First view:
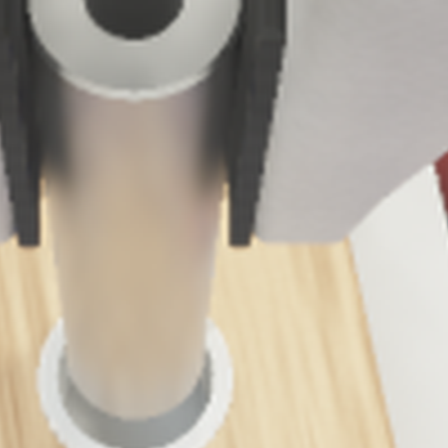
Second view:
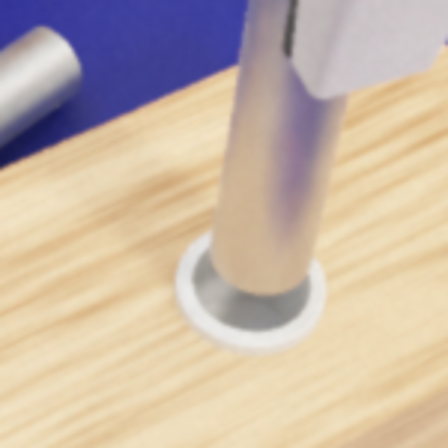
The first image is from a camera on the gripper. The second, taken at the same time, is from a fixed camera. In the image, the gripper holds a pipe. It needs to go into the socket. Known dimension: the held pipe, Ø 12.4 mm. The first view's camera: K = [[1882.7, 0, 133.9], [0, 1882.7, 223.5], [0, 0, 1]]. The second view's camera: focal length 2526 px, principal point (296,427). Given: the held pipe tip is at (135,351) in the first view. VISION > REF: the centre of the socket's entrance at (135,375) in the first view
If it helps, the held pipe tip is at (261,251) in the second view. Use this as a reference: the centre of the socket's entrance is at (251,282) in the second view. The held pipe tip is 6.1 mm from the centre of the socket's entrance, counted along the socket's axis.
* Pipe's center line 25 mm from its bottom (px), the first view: (134,260)
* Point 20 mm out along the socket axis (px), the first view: (135,310)
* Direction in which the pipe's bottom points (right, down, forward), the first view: [0.00, 0.35, 0.94]
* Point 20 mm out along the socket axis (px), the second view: (271,180)
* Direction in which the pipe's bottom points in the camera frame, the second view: [-0.13, 0.53, 0.84]
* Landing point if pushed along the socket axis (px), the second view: (255,281)
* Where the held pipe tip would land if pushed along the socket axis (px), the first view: (135,370)

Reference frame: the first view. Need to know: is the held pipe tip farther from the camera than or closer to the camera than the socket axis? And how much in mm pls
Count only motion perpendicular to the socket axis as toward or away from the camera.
0.5 mm farther

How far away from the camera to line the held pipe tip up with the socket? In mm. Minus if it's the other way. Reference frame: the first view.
-0.5
